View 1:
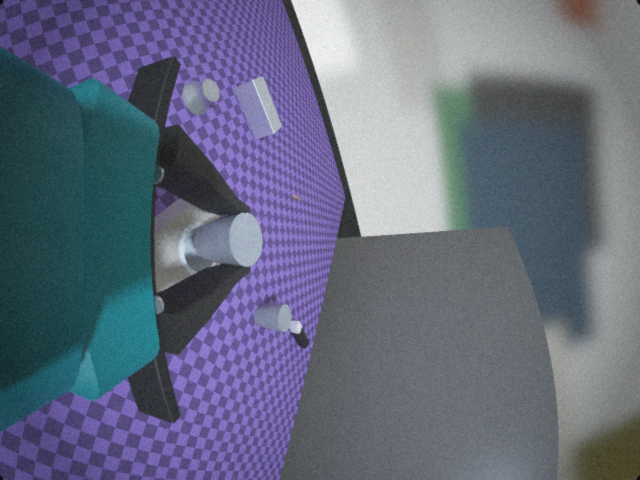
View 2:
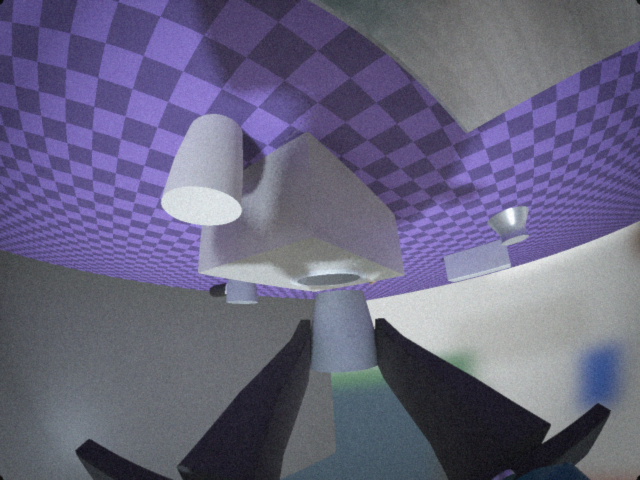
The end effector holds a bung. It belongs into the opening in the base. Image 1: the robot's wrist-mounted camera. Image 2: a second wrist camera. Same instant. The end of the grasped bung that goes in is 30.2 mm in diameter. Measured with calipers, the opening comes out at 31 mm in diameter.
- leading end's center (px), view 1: (206, 241)
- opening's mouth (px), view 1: (200, 249)
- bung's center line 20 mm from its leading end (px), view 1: (228, 240)
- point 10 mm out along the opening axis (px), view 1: (210, 249)
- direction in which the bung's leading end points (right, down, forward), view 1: [-0.93, 0.05, 0.36]
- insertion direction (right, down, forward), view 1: [-0.94, 0.06, 0.34]
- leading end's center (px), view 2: (340, 294)
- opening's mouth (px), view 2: (328, 280)
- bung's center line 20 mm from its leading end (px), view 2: (342, 335)
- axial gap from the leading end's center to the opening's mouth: 7.1 mm
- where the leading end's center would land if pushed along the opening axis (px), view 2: (338, 279)
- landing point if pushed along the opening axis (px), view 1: (199, 242)
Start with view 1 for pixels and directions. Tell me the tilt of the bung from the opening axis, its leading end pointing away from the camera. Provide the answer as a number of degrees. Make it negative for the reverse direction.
1
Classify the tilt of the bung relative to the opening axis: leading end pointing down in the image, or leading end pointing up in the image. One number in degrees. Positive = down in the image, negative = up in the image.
-1
